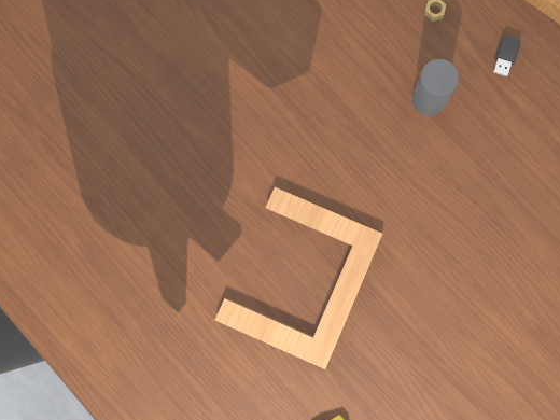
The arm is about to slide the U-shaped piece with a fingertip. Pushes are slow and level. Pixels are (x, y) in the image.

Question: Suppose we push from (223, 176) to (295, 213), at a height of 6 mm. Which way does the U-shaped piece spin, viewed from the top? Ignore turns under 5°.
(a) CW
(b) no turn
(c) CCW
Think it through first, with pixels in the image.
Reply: In the image, it goes mostly right.
The center of mass is at (312, 282).
The push's line passes above the center of mass.
Pushing right, above the center of mass, turns it clockwise.
Answer: a
